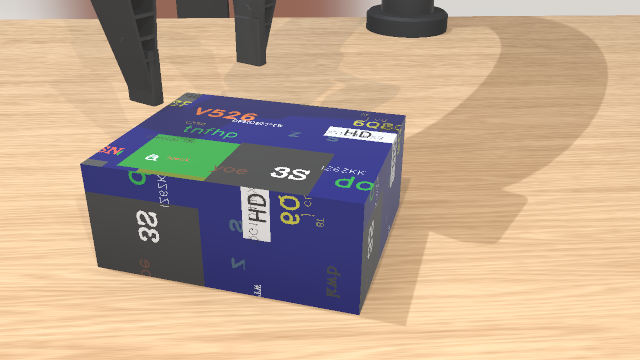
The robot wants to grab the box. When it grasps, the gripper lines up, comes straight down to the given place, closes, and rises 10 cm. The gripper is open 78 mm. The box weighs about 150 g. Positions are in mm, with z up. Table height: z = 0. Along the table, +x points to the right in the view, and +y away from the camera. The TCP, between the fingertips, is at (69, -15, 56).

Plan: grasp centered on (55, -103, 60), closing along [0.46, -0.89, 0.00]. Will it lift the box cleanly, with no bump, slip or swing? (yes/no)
no

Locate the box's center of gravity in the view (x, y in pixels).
(260, 187)
